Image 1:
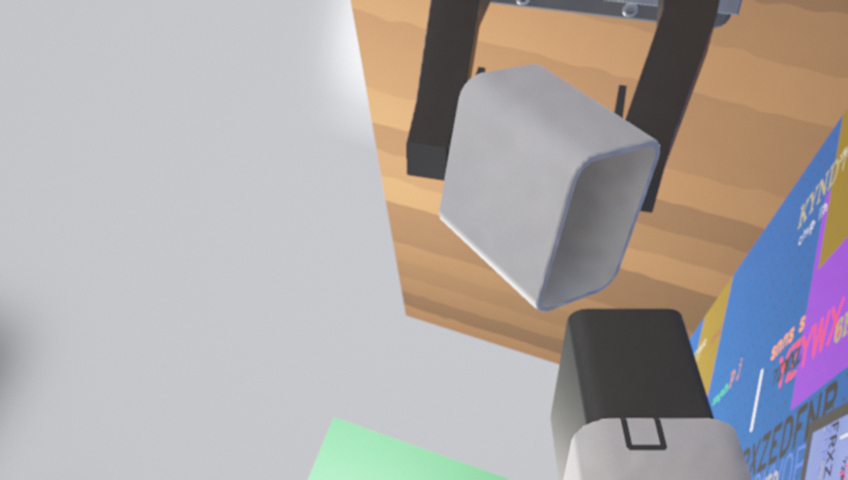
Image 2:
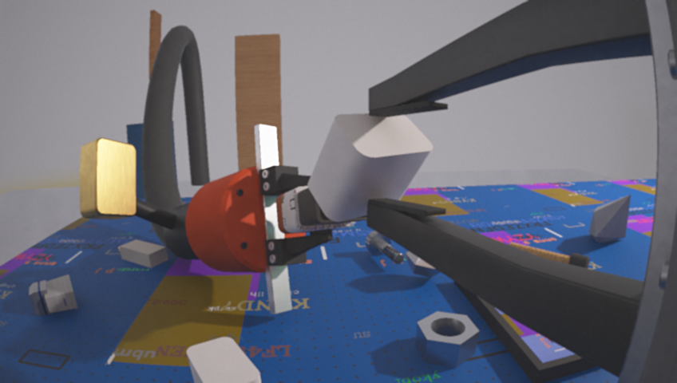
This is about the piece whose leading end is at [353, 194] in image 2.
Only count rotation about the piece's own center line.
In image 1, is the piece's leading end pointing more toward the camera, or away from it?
Toward

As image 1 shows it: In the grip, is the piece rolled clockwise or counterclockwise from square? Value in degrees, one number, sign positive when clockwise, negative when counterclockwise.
9.0

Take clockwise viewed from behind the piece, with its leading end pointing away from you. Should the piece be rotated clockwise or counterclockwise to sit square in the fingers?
Clockwise

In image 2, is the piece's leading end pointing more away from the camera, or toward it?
Away
